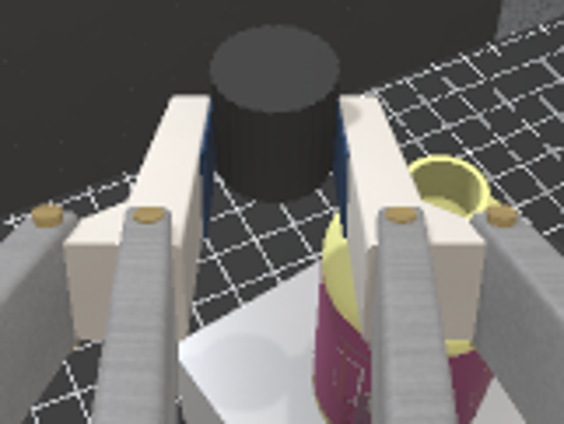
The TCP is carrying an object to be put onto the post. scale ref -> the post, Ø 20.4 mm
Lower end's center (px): [274, 158]
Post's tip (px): [444, 189]
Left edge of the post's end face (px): [400, 184]
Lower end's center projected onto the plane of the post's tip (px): [274, 178]
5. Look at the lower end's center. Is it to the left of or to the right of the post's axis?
Left
